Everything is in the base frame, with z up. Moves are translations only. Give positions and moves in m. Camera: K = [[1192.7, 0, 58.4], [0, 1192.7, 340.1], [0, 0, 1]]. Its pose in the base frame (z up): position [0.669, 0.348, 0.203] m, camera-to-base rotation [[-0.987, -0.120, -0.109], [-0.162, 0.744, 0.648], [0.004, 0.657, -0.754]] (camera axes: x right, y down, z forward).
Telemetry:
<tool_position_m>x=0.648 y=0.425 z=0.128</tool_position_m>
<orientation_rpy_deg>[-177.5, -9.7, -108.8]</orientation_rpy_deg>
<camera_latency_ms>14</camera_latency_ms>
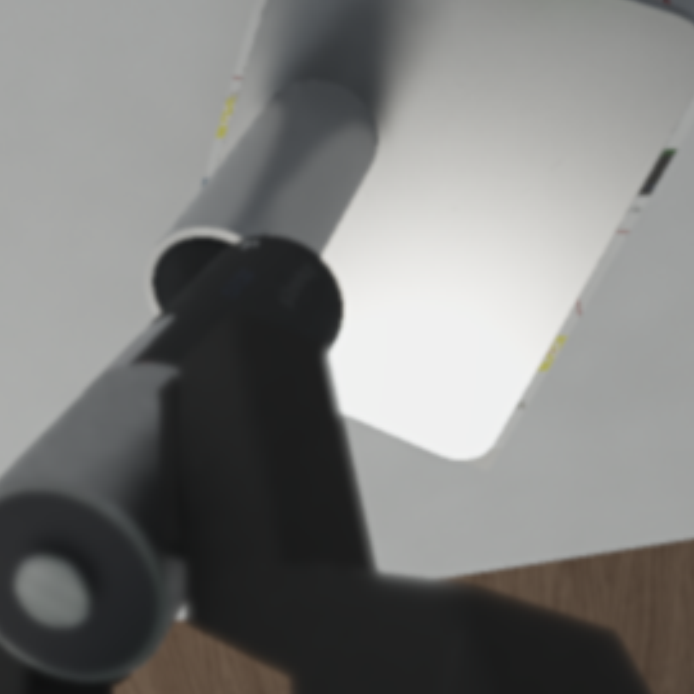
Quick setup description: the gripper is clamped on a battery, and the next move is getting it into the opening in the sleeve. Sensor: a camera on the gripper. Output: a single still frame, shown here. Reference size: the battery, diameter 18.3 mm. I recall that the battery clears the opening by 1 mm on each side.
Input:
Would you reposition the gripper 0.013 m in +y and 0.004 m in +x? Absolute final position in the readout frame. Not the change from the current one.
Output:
x=0.652 y=0.438 z=0.128
